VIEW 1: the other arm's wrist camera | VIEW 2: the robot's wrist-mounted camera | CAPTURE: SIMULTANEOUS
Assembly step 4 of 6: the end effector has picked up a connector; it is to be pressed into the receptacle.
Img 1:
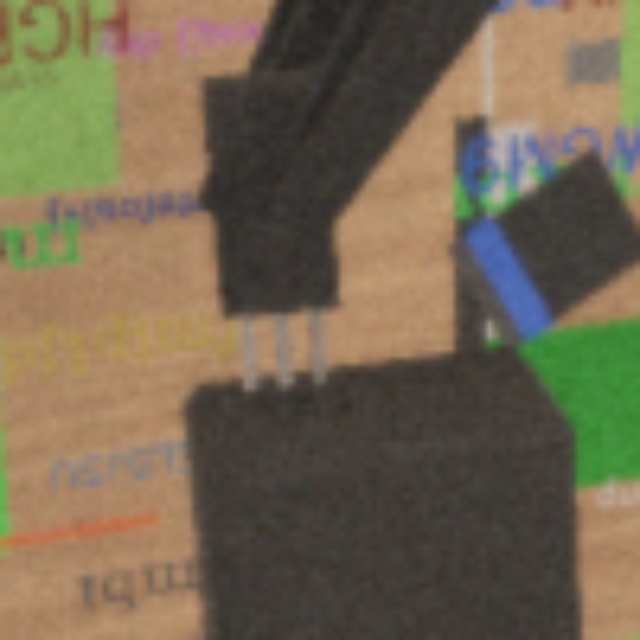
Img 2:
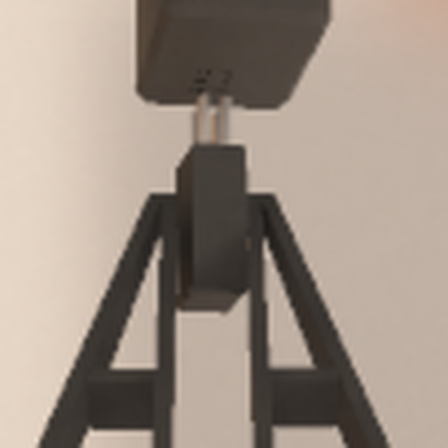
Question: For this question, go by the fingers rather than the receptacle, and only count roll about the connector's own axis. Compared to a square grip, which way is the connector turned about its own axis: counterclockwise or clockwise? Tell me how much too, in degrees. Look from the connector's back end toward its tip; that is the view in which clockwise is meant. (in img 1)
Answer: Clockwise, 14°
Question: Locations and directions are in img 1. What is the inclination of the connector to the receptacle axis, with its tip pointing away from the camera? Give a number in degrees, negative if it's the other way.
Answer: 0
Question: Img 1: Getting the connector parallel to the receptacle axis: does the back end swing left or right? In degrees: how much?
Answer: 0°
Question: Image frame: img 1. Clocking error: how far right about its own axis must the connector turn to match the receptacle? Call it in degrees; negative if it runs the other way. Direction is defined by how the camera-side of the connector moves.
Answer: +5
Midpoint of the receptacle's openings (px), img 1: (304, 405)
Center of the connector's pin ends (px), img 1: (285, 378)
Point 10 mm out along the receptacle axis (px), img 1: (294, 278)
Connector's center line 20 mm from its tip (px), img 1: (264, 117)
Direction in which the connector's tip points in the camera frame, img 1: [0.05, 0.94, 0.32]
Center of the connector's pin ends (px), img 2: (210, 105)
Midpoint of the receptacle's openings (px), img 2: (212, 82)
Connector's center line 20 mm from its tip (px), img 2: (211, 278)
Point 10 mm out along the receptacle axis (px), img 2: (212, 166)
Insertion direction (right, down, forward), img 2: [-0.01, -0.88, 0.47]
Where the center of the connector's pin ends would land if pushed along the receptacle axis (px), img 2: (210, 86)
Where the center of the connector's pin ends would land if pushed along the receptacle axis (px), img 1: (287, 407)
